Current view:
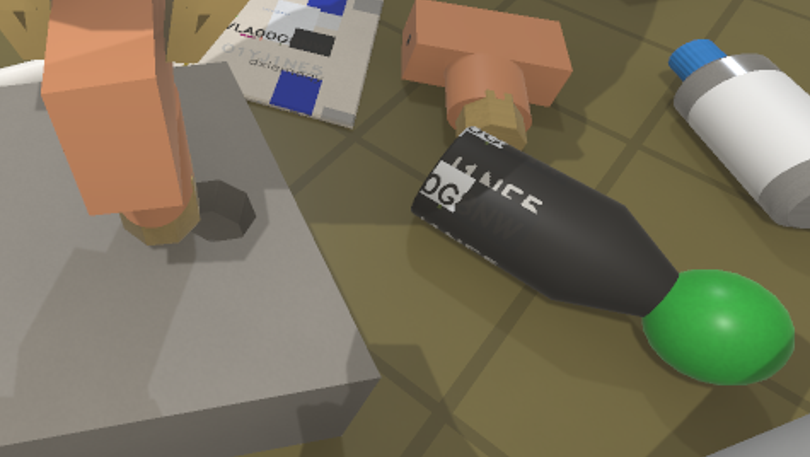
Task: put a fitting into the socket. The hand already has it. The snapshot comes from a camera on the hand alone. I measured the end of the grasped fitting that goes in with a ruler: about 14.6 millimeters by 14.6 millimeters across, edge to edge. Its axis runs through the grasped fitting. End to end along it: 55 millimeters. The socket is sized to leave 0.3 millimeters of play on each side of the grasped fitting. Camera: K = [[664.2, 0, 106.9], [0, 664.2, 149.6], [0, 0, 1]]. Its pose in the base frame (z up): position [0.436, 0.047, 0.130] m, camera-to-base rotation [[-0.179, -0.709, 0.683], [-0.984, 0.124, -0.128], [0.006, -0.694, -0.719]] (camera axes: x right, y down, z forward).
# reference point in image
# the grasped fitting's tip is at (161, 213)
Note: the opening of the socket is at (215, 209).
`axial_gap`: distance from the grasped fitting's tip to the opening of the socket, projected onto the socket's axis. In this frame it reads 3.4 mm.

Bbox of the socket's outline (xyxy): [175, 180, 254, 241]
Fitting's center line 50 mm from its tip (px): (108, 7)
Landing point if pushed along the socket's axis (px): (160, 224)
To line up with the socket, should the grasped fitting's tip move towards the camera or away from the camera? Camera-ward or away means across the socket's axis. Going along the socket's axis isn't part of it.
Away
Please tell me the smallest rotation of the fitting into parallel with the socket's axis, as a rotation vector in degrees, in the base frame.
[13, 1, 0]
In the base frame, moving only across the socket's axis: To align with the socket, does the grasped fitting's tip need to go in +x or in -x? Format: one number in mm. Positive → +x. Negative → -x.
1.8
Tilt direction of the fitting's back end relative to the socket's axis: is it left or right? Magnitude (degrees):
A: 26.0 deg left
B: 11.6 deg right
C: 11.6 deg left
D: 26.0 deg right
C
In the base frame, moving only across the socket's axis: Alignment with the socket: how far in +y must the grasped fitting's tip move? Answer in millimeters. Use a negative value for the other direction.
-11.7
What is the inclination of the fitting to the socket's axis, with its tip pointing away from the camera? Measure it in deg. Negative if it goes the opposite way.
5.3
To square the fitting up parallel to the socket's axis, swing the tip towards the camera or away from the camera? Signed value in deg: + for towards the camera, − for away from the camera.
5.3
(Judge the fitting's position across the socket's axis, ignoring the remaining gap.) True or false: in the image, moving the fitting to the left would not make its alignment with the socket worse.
False
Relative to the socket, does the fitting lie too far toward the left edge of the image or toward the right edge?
It lies too far toward the left edge.
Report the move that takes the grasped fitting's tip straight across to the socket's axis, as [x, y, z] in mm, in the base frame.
[1.8, -11.7, 0.0]
